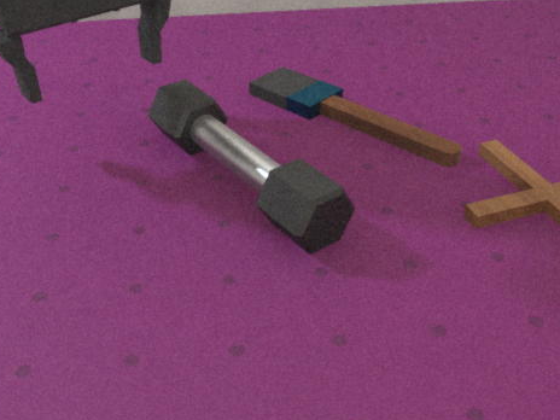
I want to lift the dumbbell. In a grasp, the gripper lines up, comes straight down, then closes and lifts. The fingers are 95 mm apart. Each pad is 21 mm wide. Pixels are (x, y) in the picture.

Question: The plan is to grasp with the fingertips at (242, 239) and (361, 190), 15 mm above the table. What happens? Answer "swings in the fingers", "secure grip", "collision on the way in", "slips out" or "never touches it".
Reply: swings in the fingers
